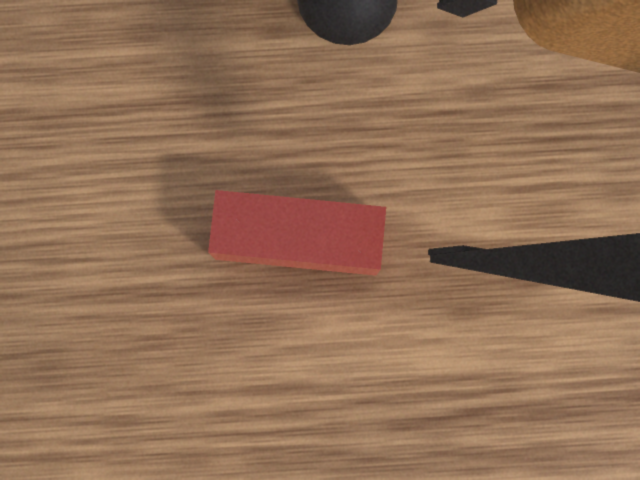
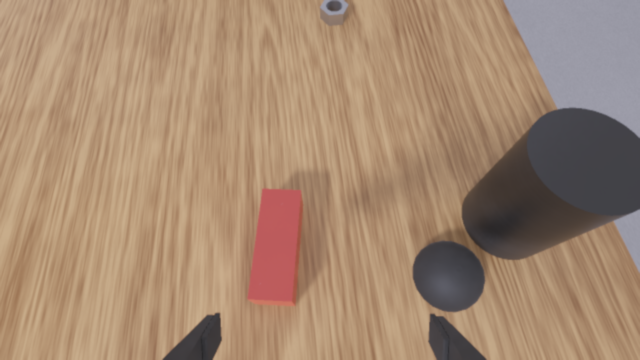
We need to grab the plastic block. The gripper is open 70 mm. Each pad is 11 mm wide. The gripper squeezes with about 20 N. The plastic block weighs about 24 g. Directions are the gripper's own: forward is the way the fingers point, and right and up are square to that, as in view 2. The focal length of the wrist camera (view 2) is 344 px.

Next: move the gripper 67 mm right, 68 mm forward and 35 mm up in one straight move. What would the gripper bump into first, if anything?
The plastic cylinder
